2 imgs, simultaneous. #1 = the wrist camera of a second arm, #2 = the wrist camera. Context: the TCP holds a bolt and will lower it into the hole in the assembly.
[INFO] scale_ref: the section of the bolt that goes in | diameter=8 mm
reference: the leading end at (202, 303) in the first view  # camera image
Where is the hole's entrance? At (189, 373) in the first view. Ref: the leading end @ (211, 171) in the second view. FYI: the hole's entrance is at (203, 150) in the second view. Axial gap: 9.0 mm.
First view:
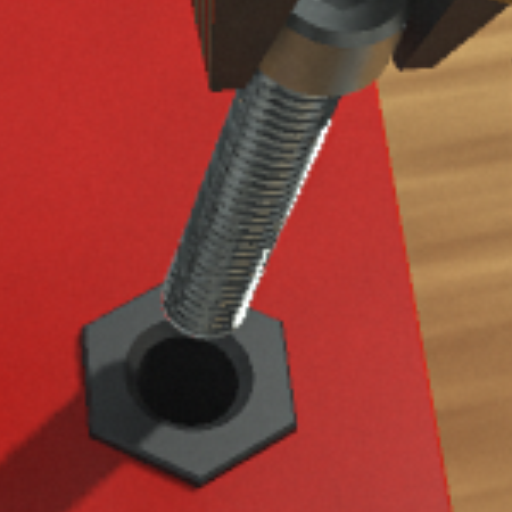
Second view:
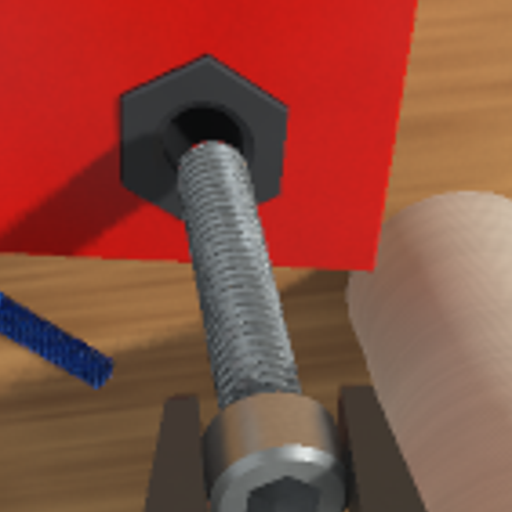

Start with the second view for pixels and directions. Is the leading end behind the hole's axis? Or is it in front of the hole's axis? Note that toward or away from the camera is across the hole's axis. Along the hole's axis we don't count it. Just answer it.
in front
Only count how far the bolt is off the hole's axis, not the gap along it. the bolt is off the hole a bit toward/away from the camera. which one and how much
toward, 2 mm
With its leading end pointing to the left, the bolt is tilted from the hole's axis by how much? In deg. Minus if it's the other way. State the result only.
4
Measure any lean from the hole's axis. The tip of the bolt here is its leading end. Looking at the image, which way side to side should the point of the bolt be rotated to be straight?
Right
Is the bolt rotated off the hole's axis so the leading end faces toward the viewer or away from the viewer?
toward
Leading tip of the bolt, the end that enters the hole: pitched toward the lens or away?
Toward the lens
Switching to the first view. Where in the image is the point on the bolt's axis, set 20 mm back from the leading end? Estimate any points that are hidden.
(248, 190)
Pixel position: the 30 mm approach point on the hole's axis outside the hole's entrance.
(229, 191)
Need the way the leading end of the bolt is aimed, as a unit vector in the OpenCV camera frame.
[-0.16, 0.57, 0.81]
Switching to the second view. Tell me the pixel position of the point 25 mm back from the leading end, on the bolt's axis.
(241, 310)
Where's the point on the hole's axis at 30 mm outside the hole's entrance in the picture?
(216, 293)
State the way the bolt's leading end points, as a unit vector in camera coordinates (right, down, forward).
[-0.20, -0.75, 0.63]
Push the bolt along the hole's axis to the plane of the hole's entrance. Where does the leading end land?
(208, 133)
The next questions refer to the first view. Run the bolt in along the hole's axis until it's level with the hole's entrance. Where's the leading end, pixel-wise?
(191, 354)
